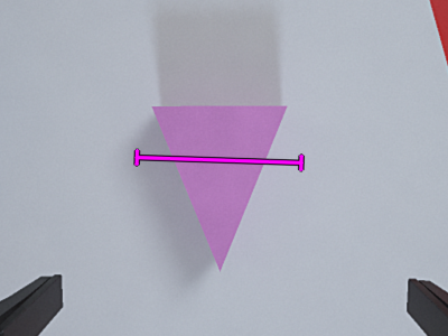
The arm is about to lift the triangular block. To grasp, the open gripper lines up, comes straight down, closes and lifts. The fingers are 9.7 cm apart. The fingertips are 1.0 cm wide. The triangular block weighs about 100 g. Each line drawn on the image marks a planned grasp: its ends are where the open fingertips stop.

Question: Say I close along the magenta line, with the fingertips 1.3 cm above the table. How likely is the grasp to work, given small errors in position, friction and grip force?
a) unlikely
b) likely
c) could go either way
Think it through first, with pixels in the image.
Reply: Open fingertips: [136, 157] and [301, 162]
Way in: clear.
The fingers overlap it by 2.1 cm from their tips.
Width at the pads: 5.1 cm
Once gripped, the pads press on it about 20° from head-on.
Weight: about 100 g
Center of mass: [220, 159], 0.1 cm horizontally from the middle of where it's gripped
The pads can hold that.
Answer: b
